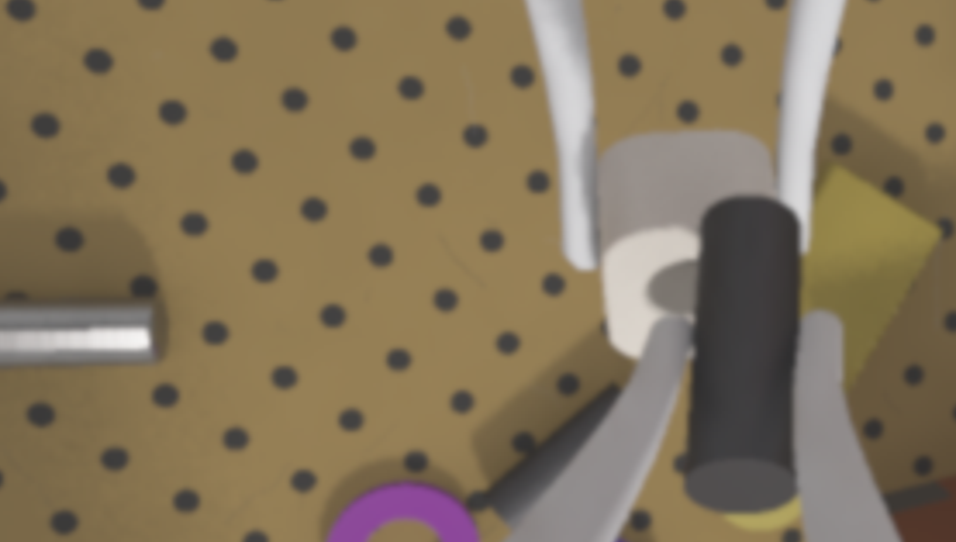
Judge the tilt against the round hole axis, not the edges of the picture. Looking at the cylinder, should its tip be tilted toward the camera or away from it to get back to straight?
toward
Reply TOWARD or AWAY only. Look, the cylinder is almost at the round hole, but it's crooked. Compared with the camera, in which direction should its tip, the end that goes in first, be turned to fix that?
TOWARD
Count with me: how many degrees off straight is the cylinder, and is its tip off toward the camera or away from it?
2 degrees, away from the camera.
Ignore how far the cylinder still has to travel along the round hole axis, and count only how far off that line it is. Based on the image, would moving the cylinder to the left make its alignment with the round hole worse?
No
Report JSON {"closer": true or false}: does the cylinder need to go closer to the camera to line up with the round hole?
{"closer": false}
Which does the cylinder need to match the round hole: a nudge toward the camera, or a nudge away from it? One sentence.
It needs a nudge away from the camera.
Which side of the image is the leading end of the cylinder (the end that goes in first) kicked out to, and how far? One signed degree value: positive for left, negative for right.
-7°
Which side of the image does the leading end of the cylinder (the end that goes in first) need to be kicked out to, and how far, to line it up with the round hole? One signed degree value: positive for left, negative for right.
7°
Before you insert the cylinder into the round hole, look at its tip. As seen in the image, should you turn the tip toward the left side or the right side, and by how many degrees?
The left side, 7 degrees
